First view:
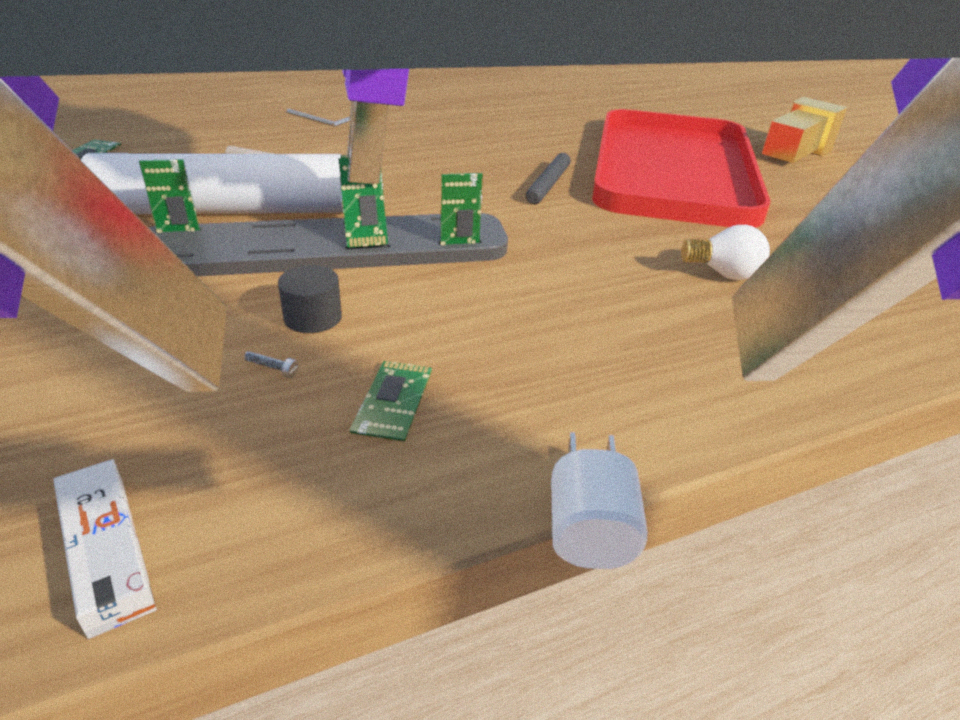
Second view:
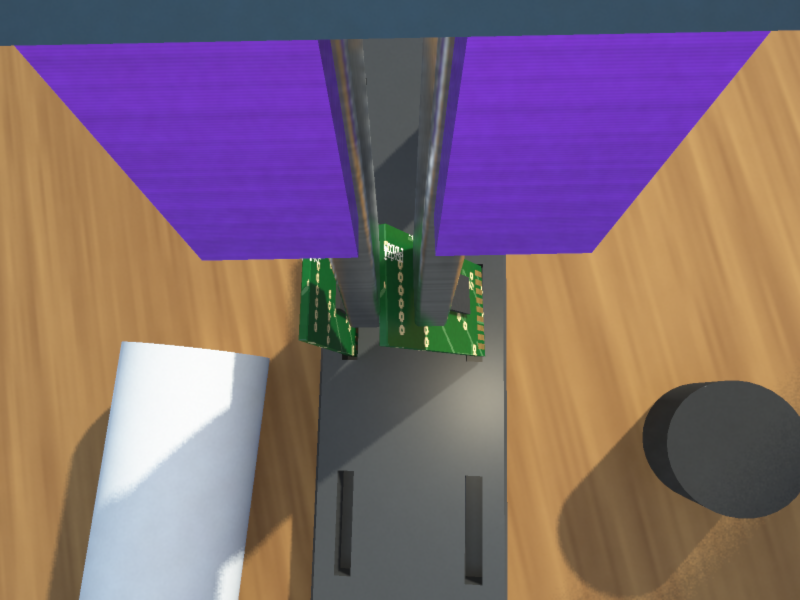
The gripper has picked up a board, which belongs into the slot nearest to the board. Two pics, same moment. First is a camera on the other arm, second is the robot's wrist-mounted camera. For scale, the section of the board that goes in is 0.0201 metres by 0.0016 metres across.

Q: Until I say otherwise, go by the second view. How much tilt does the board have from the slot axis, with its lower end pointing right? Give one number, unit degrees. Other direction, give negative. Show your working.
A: Lower end at (480, 311)
30 mm back along its center line: (417, 293)
If it were straight, that would be at (478, 286)
The difference has a component of 61.7 px left
At about 5.67 px/mm, that's 61.7 / 5.67 = 10.9 mm
Its back end leans asin(10.9 / 30) = 21° that way, so its lower end points right
Answer: 21
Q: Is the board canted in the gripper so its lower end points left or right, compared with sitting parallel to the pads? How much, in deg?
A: 29° right
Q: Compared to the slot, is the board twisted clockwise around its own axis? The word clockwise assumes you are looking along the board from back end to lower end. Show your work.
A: Across its lower end, its midline runs from (478, 266) to (482, 356)
Matched to the slot, that would run from (480, 266) to (480, 356)
So it's rolled about 3° counterclockwise
Answer: No
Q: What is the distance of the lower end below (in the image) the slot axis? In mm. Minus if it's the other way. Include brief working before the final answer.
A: Lower end at (480, 311), slot at (474, 312)
Gap along the axis ≈ 1.3 mm
Pushed straight in, it lands at (480, 312)
Its miss has a component of 0.0 px up in the image
Scale that way ≈ 4.42 px/mm
Offset = 0.0 / 4.42 = 0.0 mm
Answer: 0.0
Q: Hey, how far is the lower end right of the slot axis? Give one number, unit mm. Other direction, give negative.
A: 1.3
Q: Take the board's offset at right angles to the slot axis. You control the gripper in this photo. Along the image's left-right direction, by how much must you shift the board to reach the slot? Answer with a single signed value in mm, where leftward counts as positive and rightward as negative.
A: +1.3 mm
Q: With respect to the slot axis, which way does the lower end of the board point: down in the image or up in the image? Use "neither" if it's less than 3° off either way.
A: neither
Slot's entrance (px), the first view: (367, 246)
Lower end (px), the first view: (367, 245)
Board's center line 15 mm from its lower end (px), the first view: (364, 214)
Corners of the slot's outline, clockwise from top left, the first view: (345, 246), (389, 243), (390, 247), (345, 249)
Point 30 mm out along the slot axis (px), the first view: (364, 189)
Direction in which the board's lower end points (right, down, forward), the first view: [0.05, 0.96, 0.28]
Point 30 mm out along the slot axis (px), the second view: (470, 288)
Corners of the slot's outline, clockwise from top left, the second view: (466, 264), (482, 263), (482, 361), (465, 361)
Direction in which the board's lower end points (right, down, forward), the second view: [0.49, 0.12, 0.86]
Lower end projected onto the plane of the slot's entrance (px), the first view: (368, 247)
